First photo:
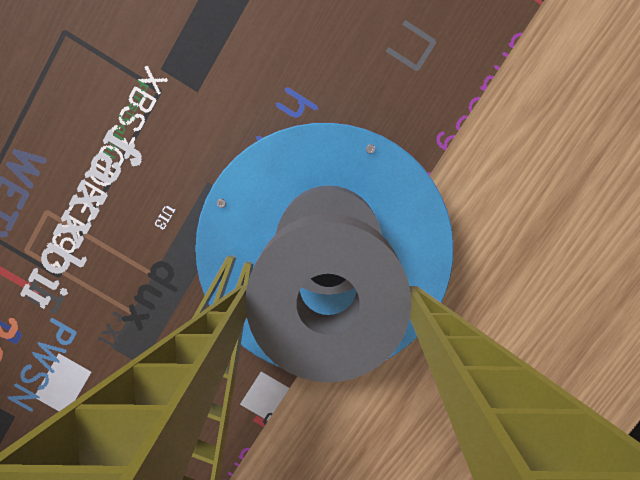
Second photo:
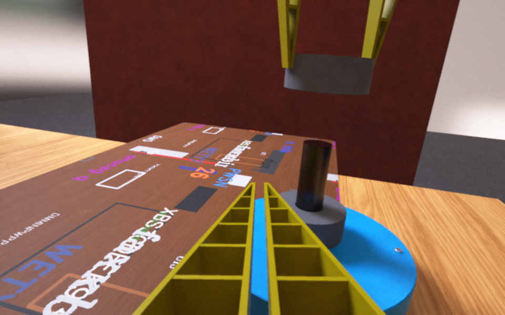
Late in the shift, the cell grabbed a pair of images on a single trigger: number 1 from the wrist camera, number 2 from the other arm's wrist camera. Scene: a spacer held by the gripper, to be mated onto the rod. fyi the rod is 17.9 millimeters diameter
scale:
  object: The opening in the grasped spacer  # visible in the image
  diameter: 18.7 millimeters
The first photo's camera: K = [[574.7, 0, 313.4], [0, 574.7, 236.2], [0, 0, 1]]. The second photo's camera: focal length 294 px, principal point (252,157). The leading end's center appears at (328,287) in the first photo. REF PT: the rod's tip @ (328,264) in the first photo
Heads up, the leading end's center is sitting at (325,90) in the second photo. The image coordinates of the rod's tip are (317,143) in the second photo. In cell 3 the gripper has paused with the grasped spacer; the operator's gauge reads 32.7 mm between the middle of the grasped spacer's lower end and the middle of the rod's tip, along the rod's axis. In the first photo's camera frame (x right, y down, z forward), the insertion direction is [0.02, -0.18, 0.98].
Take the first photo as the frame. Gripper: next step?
It's lined up and straight, so slide it straight on.
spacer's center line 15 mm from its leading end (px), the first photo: (328,300)
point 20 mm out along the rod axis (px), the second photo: (322,111)
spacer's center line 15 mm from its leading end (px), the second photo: (328,63)
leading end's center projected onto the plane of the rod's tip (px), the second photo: (317,143)
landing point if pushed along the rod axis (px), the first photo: (328,264)
